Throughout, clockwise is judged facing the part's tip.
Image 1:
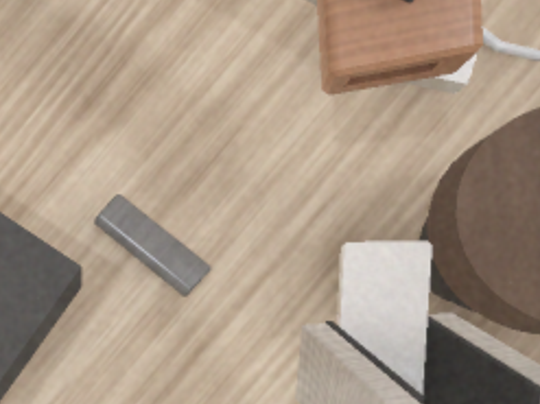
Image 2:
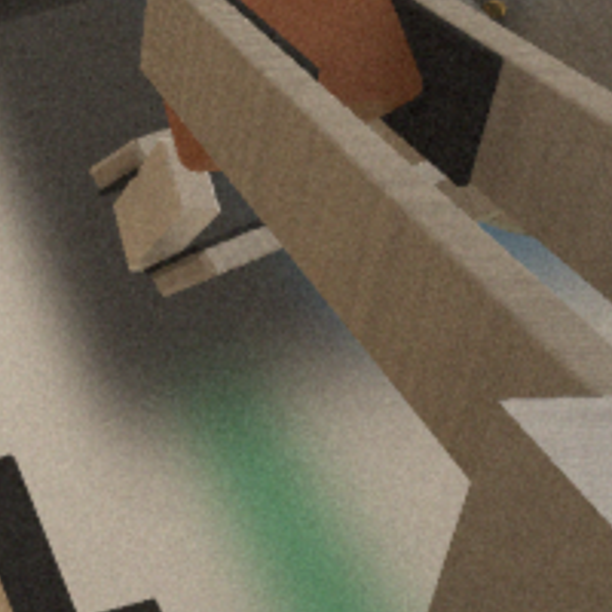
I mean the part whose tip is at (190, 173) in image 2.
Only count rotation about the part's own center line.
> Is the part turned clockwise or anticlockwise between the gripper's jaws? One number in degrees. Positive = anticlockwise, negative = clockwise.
-19.4
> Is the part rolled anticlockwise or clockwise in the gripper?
clockwise
